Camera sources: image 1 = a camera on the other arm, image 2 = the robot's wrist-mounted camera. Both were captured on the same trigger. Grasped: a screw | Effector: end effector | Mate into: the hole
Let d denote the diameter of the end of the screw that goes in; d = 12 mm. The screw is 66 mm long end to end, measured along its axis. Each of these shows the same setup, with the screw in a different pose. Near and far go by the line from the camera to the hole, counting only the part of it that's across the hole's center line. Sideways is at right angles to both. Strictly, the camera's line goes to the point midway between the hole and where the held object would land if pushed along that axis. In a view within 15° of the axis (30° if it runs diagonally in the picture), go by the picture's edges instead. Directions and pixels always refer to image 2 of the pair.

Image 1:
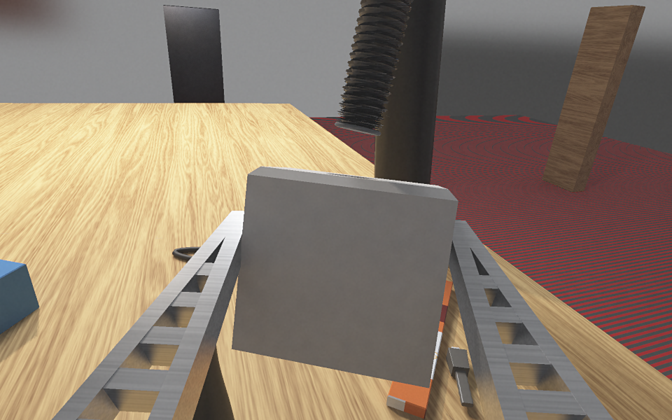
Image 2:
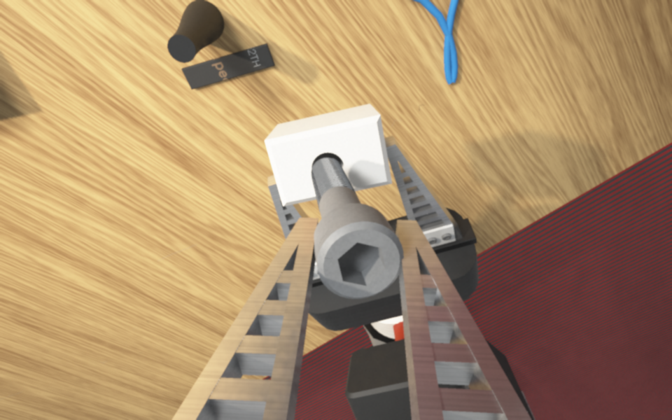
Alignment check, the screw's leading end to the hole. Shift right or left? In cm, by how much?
right, 0.04 cm
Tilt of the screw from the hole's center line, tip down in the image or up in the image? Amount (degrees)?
up, 1°
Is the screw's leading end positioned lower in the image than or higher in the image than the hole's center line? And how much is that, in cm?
higher, 0.14 cm
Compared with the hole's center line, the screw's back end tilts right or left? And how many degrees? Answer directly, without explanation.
right, 7°
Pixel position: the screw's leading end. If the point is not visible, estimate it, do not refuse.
(326, 172)
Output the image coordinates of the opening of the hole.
(328, 168)

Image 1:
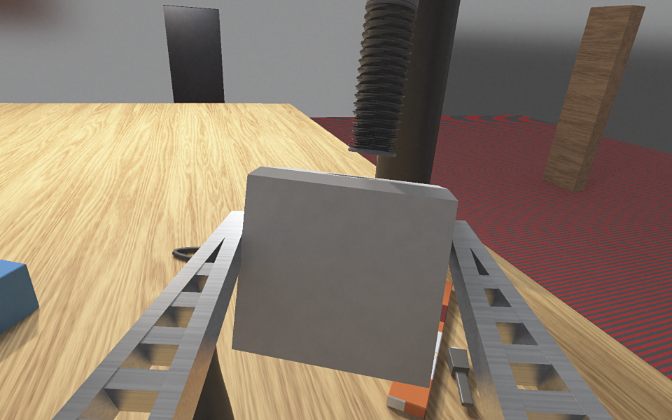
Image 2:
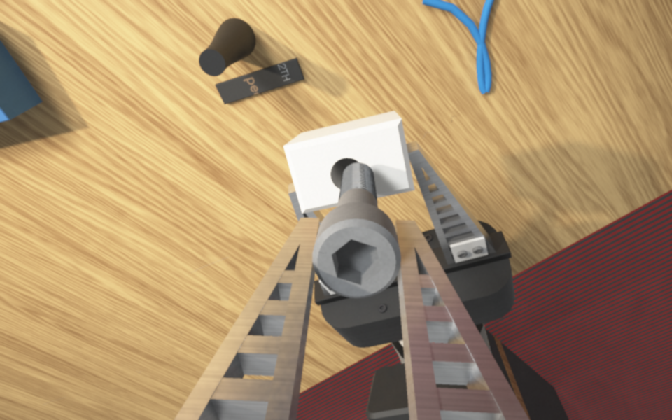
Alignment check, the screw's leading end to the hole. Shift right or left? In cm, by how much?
left, 0.43 cm
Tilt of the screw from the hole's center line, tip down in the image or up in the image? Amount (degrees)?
up, 2°
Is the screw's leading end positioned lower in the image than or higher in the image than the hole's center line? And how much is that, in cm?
higher, 0.03 cm
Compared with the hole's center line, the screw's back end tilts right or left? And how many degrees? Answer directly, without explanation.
right, 1°
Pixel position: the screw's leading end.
(358, 177)
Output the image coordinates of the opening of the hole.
(347, 174)

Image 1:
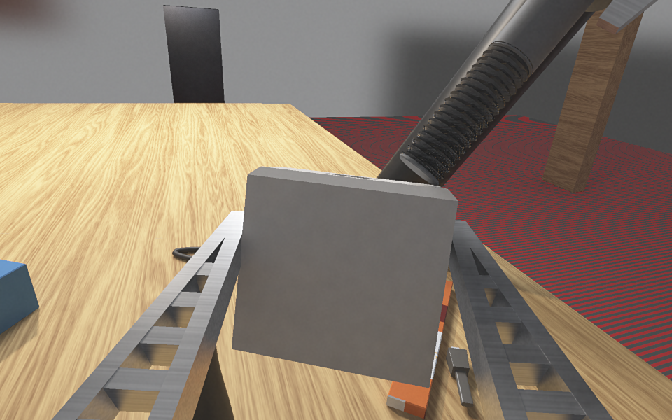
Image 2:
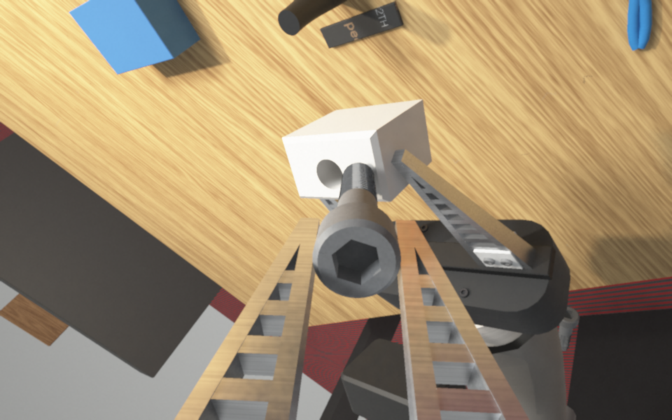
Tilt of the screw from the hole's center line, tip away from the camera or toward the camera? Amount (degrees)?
away, 31°
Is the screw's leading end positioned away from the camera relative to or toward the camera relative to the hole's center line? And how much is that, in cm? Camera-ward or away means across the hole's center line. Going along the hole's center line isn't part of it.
toward, 1.36 cm
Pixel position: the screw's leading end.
(358, 177)
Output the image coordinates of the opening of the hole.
(329, 174)

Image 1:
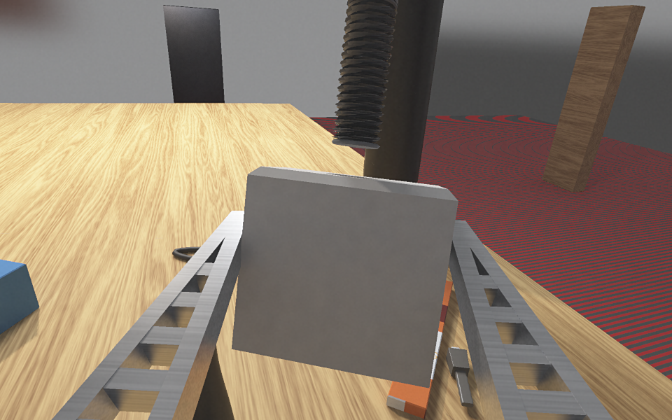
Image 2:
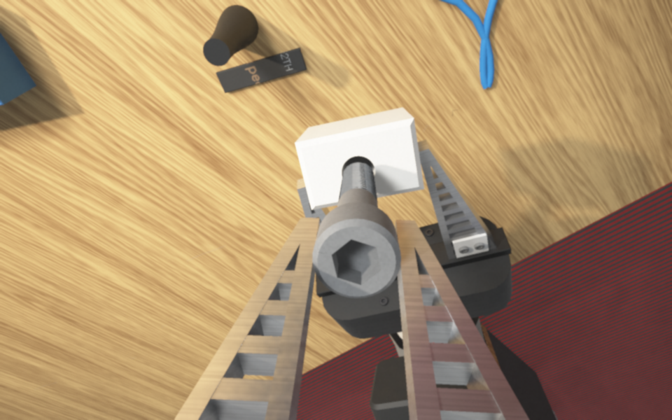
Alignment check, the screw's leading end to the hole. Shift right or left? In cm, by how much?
0.00 cm
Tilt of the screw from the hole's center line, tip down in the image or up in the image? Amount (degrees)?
0°
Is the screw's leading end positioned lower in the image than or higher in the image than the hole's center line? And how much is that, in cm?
0.00 cm
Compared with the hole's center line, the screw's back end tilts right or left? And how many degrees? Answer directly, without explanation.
0°
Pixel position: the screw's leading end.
(358, 177)
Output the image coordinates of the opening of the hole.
(358, 172)

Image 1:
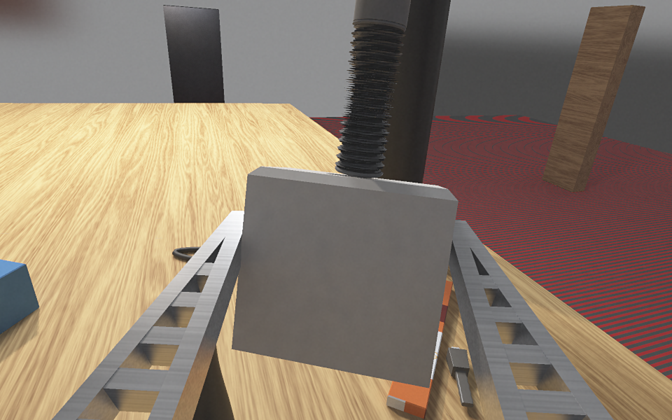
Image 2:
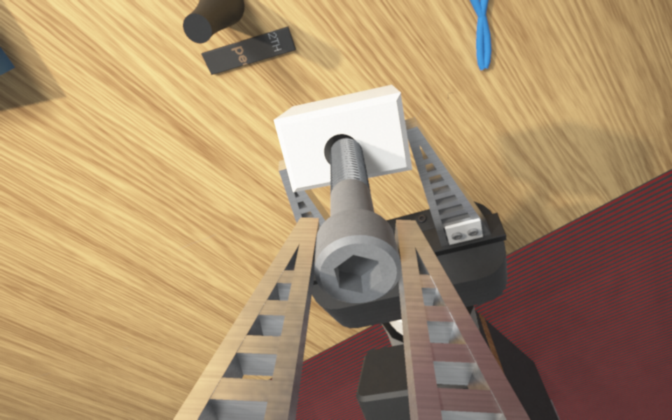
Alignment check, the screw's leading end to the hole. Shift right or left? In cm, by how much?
left, 0.17 cm
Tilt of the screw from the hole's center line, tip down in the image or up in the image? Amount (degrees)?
up, 9°
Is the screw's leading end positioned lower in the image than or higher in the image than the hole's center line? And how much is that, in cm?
lower, 0.02 cm
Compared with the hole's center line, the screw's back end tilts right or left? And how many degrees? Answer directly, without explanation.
right, 4°
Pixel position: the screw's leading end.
(346, 153)
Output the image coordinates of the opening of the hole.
(341, 151)

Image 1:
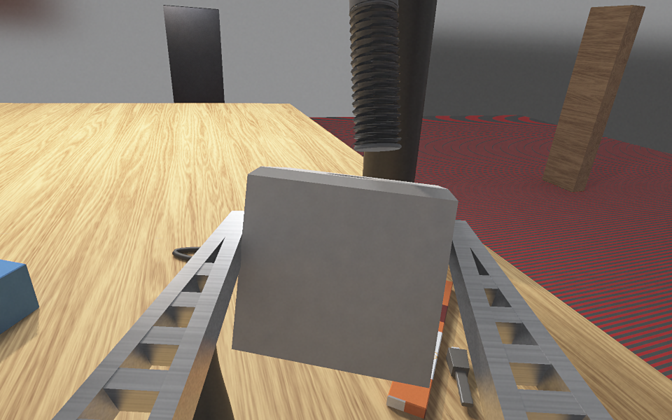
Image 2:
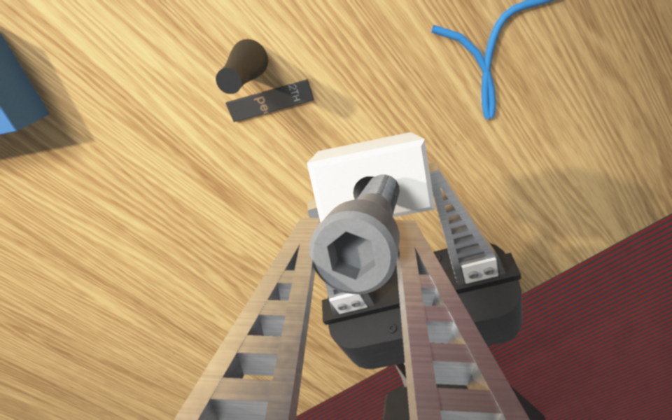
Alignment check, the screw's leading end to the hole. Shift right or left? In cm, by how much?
left, 0.48 cm
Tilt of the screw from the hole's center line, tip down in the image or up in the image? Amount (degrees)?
0°
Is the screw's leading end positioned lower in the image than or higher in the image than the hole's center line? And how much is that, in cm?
higher, 0.27 cm
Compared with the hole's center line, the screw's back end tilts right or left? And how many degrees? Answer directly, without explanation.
left, 9°
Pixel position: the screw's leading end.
(383, 189)
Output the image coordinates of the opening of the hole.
(369, 192)
